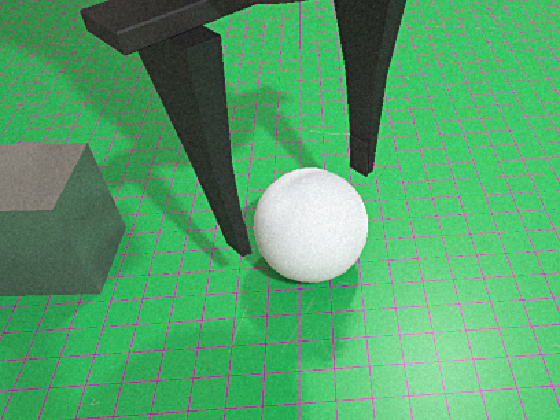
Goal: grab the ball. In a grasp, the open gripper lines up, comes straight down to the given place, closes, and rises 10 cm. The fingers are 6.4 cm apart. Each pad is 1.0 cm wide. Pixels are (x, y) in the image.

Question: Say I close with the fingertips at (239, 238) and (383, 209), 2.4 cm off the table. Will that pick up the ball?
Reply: Yes.
